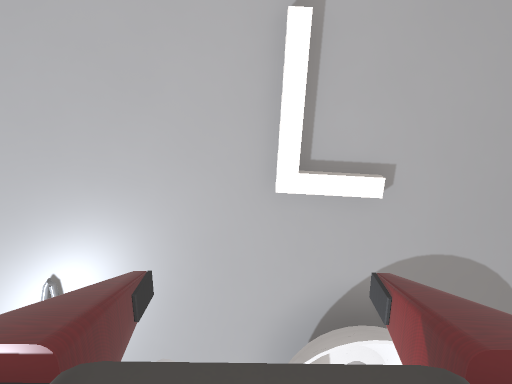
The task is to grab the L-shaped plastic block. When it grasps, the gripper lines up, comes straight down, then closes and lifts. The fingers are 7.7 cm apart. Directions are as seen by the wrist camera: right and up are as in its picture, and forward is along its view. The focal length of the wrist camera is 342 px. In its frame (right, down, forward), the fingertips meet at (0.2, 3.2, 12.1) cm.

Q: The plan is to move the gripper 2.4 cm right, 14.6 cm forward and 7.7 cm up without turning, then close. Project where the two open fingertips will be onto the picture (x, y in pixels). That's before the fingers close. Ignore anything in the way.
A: (239, 134) and (338, 134)

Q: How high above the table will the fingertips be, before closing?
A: 0.4 cm

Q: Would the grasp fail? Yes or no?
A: No
